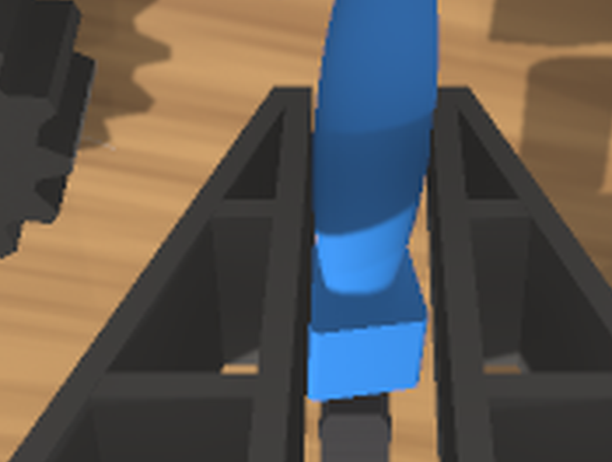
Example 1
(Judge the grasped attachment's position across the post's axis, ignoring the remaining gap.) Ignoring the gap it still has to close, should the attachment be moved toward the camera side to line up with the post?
Yes
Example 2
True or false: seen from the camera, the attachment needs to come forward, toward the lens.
True
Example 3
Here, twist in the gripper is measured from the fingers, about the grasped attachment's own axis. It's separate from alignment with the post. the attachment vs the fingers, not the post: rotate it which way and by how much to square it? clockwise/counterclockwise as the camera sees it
clockwise, 12°
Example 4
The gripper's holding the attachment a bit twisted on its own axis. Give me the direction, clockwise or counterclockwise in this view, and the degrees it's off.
Counterclockwise, 12°
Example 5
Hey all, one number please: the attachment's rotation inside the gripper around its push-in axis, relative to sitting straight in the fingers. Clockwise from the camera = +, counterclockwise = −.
-12°
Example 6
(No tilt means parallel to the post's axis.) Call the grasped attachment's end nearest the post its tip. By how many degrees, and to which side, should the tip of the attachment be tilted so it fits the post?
4° to the right
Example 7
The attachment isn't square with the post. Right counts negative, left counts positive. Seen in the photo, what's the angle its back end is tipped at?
-4°
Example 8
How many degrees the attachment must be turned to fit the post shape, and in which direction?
12° clockwise
